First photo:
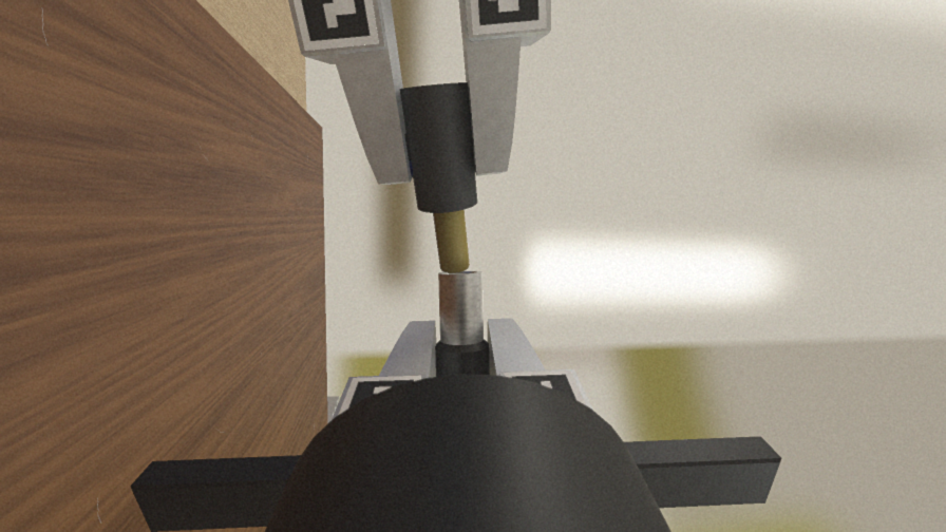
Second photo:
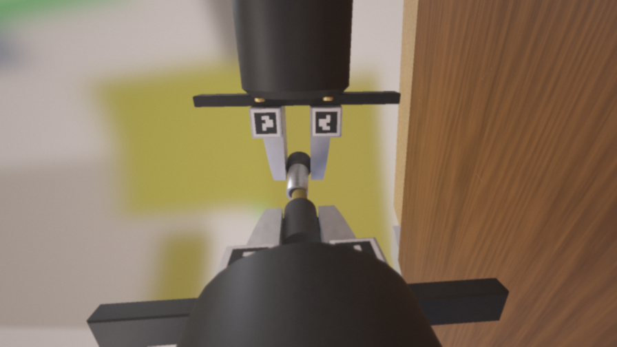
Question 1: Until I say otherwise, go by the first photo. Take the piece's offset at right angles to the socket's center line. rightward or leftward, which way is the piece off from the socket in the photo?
leftward
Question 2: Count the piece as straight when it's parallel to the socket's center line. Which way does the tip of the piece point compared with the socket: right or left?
Right
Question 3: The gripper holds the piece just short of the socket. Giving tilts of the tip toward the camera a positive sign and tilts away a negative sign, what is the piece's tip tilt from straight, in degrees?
-20°
